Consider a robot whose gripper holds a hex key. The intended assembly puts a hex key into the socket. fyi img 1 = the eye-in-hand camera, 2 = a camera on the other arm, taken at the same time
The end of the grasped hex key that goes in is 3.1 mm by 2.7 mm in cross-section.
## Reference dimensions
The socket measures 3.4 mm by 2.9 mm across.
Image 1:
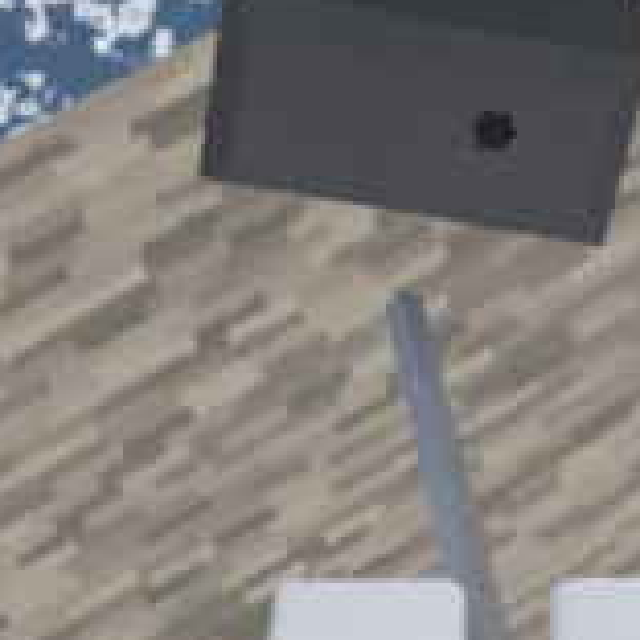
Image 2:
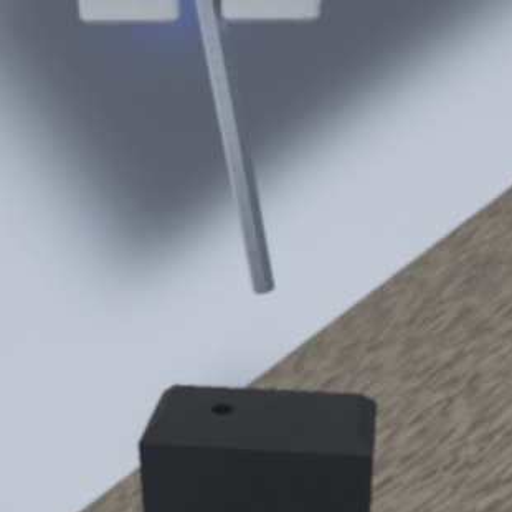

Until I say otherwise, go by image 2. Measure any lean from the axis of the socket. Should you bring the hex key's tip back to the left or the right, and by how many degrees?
The left, 10°

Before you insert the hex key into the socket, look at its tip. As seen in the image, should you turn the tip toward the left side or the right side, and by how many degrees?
The left side, 10 degrees

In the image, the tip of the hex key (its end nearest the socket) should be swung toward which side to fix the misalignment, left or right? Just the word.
left

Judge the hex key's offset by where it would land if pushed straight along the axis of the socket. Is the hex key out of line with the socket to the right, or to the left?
right

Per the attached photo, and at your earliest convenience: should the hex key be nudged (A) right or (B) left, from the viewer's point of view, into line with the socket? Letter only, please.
B

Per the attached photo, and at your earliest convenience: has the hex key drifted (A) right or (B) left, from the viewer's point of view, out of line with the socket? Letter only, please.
A

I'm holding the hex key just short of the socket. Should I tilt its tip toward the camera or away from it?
Away from the camera.

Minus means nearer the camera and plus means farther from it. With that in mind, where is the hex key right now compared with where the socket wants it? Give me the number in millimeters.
+6.0 mm

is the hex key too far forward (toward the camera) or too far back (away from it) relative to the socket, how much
too far back, 6.0 mm

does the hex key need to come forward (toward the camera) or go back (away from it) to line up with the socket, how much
forward, 6.0 mm
